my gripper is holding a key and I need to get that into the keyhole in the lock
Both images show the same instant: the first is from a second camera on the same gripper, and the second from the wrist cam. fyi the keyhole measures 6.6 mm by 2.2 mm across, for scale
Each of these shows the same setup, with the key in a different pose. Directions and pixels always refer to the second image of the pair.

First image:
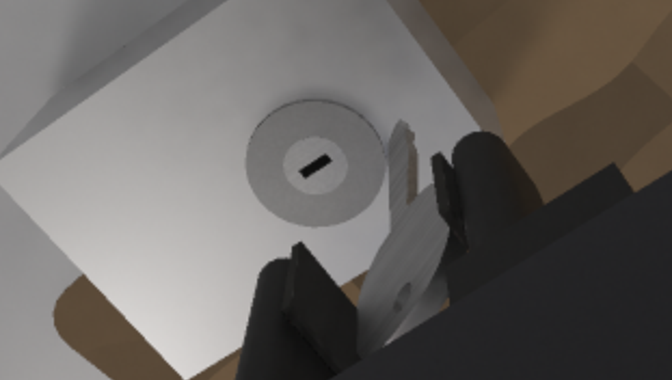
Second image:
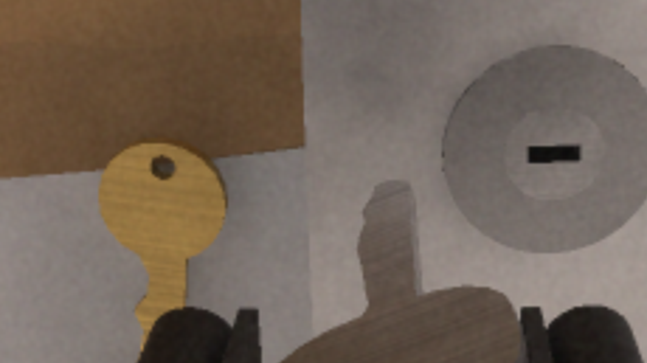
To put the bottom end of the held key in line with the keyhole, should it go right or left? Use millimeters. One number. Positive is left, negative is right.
-20.0

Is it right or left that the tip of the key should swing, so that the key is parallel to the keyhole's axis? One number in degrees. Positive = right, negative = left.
0
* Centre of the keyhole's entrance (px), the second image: (554, 153)
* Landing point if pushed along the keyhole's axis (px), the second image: (385, 165)

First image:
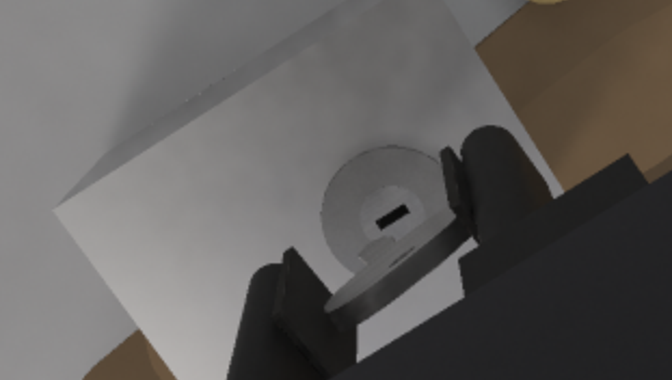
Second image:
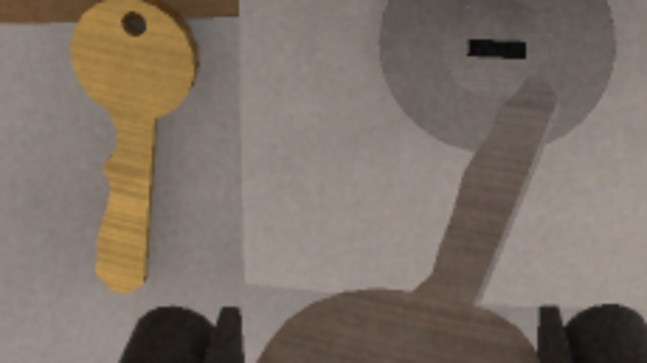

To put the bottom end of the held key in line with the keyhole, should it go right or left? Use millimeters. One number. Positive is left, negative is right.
4.4

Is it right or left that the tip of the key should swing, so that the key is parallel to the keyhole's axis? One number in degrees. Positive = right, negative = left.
-15
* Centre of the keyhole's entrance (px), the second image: (497, 49)
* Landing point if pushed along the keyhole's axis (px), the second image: (535, 53)

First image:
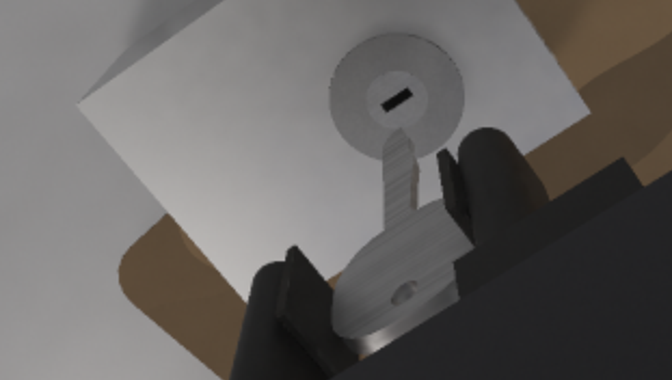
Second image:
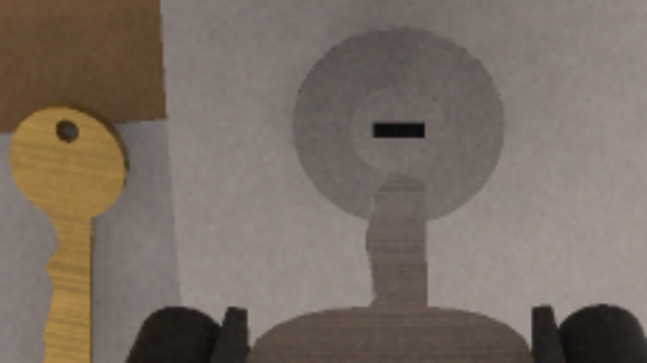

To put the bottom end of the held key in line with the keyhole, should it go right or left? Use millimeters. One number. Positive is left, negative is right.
0.0

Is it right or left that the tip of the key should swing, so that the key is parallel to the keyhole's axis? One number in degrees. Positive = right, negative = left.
0
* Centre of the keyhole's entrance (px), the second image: (398, 130)
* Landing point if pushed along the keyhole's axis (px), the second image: (398, 130)

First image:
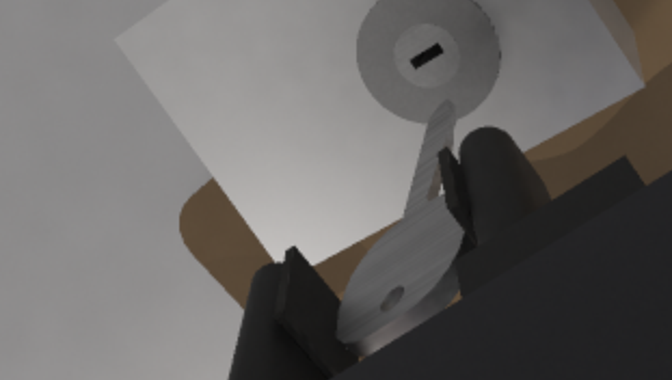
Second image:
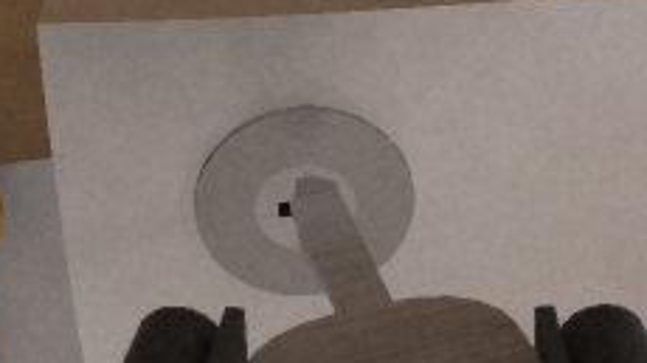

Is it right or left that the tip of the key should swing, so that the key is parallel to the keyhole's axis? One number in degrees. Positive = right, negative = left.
4
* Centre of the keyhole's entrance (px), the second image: (305, 207)
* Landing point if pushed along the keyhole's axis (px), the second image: (297, 151)

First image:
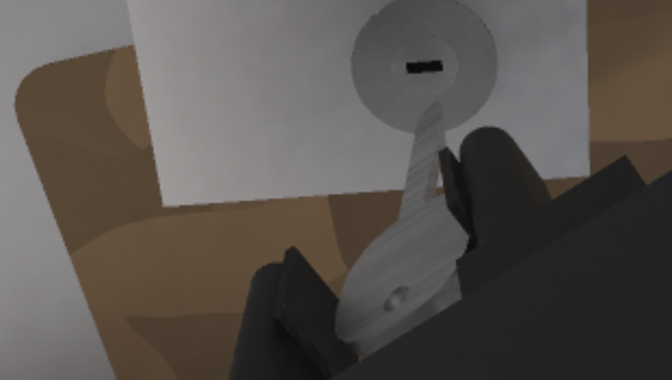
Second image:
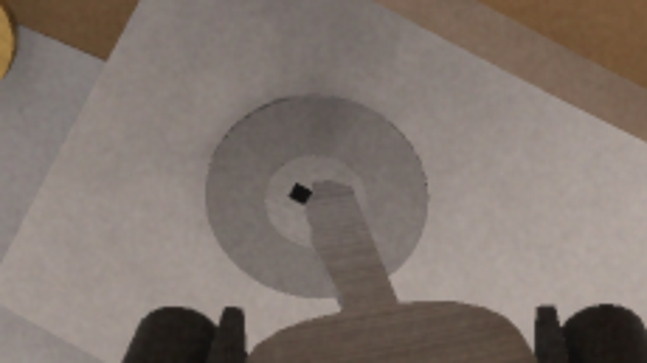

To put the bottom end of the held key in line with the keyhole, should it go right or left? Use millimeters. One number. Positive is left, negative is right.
0.4

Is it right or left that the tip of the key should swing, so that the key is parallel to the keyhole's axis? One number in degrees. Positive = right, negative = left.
9
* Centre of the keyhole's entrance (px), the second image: (316, 202)
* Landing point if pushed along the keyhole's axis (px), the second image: (324, 164)

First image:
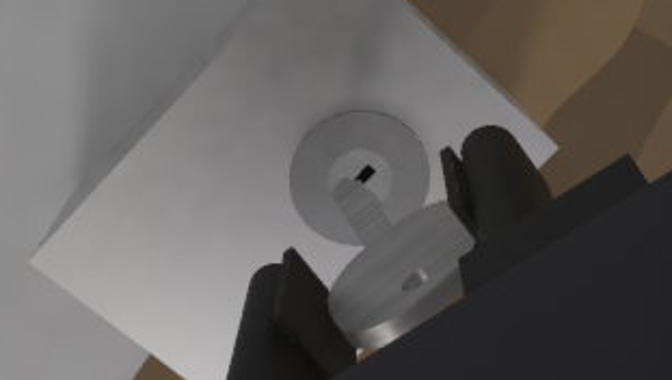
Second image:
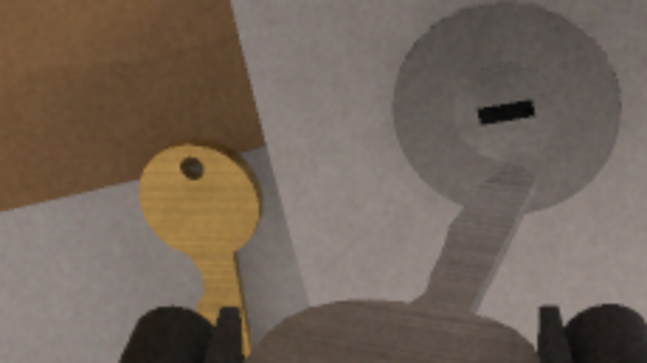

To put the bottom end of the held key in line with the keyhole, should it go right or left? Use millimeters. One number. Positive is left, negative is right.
1.7

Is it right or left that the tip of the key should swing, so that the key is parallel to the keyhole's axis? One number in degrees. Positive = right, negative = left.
-9
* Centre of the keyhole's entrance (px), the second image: (506, 112)
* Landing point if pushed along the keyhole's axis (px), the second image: (516, 144)
